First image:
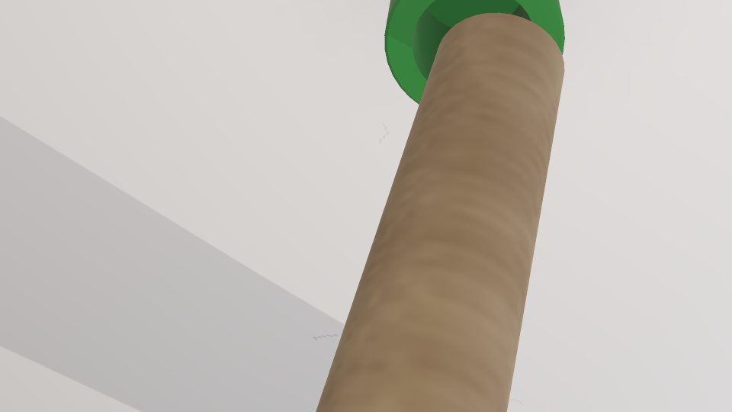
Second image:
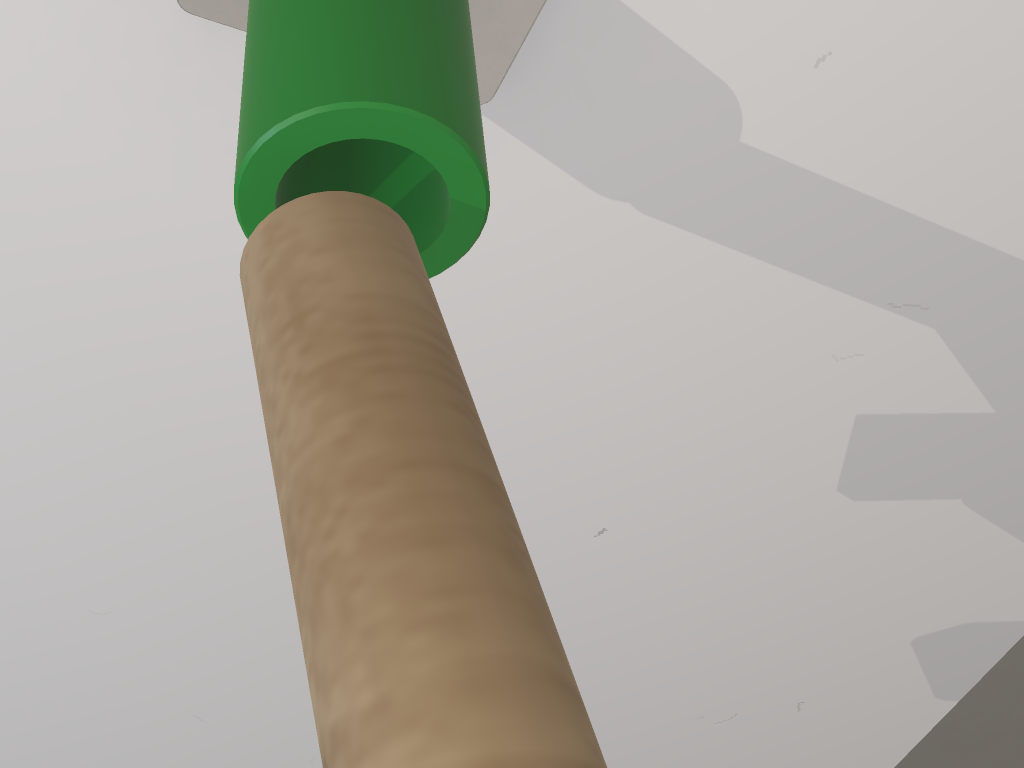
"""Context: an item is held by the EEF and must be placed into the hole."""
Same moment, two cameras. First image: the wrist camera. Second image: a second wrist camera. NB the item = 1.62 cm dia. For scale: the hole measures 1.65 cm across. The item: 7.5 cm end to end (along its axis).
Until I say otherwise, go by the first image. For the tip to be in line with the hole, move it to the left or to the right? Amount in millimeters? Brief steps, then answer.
Tip at (499, 67), hole at (473, 45)
Gap along the axis ≈ 7.2 mm
Pushed straight in, it lands at (497, 41)
Its miss has a component of 24.3 px to the right
Scale that way ≈ 7.55 px/mm
Offset = 24.3 / 7.55 = 3.2 mm
Answer: left, 3.2 mm

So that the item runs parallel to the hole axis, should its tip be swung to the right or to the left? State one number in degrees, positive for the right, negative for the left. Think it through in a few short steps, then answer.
Tip at (499, 67)
30 mm back along its center line: (454, 243)
If it were straight, that would be at (508, 211)
The difference has a component of 55.6 px to the left
At about 9.95 px/mm, that's 55.6 / 9.95 = 5.6 mm
Its tail end leans asin(5.6 / 30) = 11° that way, so its tip points to the right
Answer: -11

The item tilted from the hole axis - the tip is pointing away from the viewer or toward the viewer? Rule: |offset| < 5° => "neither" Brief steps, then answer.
If it were straight, the item would be seen about 28° from end-on
It's seen about 38° from end-on
Its tail end leans 38 - 28 = 10° away from the viewer, so its tip points toward the viewer
Answer: toward

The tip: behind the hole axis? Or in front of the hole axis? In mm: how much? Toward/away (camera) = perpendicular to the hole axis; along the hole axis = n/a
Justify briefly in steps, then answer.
The first image: tip at (499, 67), hole at (473, 45)
The second image: tip at (330, 268), hole at (363, 207)
Let g be the gap along the axis, d the offset away from the first image's camera, and s the offset to the right in the first image
s ≈ 3.2 mm
In the first image it looks 2.9 mm out along the axis: 0.45 g + 0.89 d - 0.03 s = 2.9
In the second image it looks 5.5 mm out along the axis: 0.67 g - 0.73 d + 0.13 s = 5.5
Solving: g = 7.3 mm, d = -0.3 mm
Answer: in front, 0.3 mm

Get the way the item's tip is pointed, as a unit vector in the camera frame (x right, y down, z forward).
[0.25, -0.71, 0.65]

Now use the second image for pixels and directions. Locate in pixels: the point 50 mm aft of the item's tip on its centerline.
(450, 719)

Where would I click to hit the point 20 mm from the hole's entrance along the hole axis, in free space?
(366, 367)

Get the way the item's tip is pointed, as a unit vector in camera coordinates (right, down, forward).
[-0.26, -0.62, 0.74]

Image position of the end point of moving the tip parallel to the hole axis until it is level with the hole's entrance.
(330, 214)
